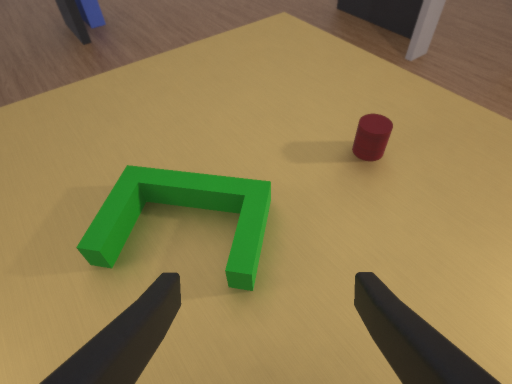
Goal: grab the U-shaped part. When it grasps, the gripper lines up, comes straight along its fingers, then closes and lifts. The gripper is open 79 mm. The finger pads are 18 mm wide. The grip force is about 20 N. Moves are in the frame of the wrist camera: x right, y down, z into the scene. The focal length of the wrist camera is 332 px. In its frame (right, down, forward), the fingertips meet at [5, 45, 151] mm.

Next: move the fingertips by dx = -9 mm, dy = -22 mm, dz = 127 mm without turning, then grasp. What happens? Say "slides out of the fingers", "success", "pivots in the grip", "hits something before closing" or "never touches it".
success
